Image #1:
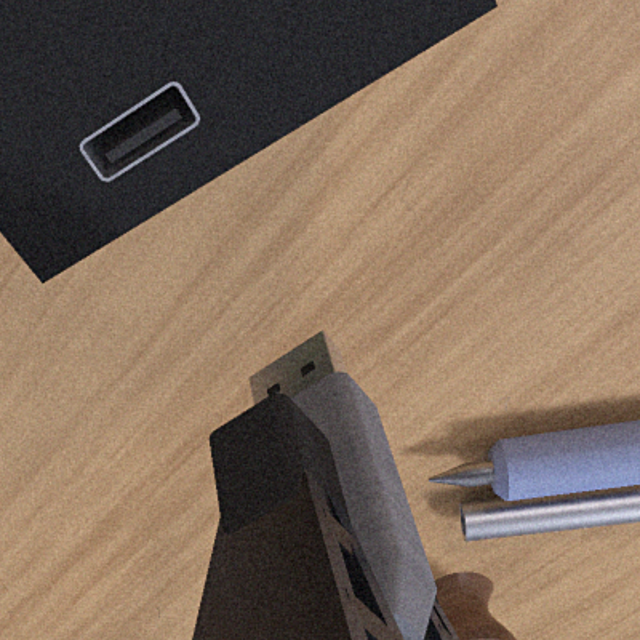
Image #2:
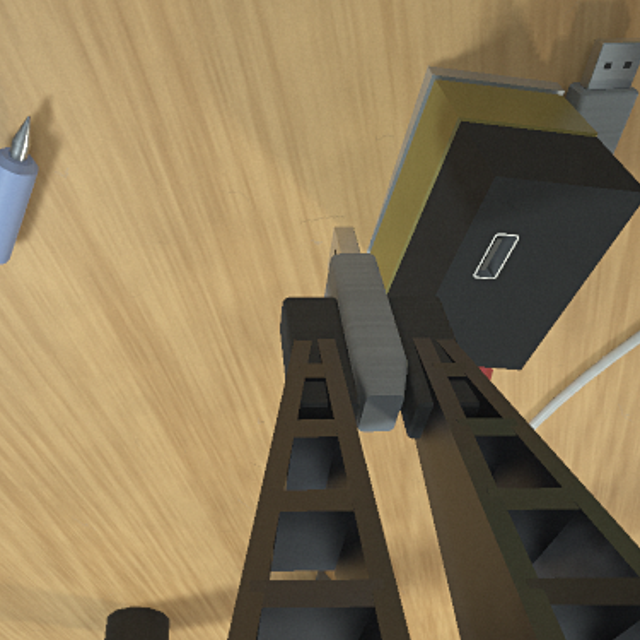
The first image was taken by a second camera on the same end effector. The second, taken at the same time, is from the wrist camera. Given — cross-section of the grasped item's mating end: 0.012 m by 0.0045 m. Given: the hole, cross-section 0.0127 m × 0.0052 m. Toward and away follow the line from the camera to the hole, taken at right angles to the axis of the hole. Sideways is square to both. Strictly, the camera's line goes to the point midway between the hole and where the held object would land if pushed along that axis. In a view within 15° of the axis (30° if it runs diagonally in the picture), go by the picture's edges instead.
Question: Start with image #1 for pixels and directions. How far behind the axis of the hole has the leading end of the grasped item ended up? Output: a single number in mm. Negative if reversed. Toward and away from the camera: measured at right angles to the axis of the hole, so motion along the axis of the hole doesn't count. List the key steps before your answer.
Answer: Image #1: tip at (293, 363), hole at (139, 133)
Image #2: tip at (340, 247), hole at (495, 257)
Let g be the gap along the axis, d the offset away from image #1's camera, and s the offset to the right in image #1
s ≈ 13.1 mm
In image #1 it looks 31.9 mm out along the axis: 0.42 g + 0.9 d - 0.11 s = 31.9
In image #2 it looks -17.9 mm out along the axis: 0.7 g - 0.64 d + 0.33 s = -17.9
Solving: g = 1.5 mm, d = 36.4 mm
So: 36.4

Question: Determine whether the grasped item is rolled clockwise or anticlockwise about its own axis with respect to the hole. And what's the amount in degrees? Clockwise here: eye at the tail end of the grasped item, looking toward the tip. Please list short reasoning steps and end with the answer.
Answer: Across its tip, its midline runs from (256, 386) to (331, 339)
Matched to the hole, that would run from (254, 383) to (334, 342)
So it's rolled about 7° anticlockwise
So: Anticlockwise, 7°

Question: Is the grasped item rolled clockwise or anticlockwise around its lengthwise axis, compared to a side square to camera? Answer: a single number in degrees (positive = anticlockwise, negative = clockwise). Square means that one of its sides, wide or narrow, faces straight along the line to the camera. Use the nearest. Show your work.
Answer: Across its tip, its midline runs from (256, 386) to (331, 339)
Square to the camera, that would run from (250, 375) to (337, 351)
So it's rolled about 22° anticlockwise
So: 22
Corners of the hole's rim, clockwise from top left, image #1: (80, 145), (175, 83), (198, 120), (105, 180)
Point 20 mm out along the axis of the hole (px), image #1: (148, 221)
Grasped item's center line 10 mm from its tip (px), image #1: (305, 410)
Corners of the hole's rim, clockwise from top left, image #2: (497, 234), (518, 236), (494, 278), (474, 276)
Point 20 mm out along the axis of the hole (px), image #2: (525, 314)
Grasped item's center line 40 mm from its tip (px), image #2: (371, 377)
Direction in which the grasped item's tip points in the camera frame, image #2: [-0.01, -0.71, 0.70]
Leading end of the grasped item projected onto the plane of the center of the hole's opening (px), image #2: (339, 243)
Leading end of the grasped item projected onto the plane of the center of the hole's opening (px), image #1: (291, 357)

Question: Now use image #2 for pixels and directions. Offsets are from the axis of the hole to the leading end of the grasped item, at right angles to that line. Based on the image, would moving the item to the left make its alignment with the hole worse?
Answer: Yes
